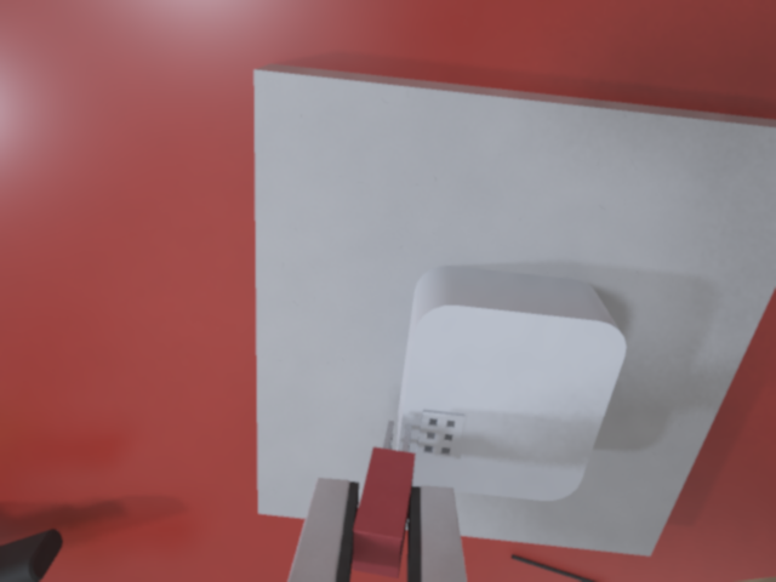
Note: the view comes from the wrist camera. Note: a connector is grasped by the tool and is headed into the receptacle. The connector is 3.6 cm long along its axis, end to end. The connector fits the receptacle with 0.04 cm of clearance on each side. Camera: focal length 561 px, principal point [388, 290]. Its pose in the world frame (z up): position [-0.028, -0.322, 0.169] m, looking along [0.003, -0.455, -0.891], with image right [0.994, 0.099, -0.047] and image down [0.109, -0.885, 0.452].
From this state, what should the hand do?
Swing the connector's rear end 7 degrees right and 6 degrees toward the camera, pivoting on its leading end. Turn it 3 degrees clockwise, as seen from its rear end. Move the connector 11.6 mm right and 2.8 mm away from the camera. Then slide it straight in.

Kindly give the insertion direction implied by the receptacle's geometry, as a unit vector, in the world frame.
[0.00, 0.00, -1.00]

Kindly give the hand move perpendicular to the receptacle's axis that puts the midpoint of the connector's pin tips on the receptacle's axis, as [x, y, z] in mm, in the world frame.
[11.8, -1.3, 0.0]

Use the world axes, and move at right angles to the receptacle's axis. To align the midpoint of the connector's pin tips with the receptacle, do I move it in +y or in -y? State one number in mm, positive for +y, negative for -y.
-1.3

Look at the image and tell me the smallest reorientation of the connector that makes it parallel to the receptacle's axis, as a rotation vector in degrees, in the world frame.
[-7, 6, 0]
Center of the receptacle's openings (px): [439, 437]
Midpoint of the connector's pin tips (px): [399, 436]
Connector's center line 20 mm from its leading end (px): [387, 496]
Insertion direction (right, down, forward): [0.05, -0.45, 0.89]
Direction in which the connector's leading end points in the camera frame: [0.16, -0.55, 0.82]
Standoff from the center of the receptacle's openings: 3.0 mm
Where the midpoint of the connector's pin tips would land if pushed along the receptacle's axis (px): [399, 429]
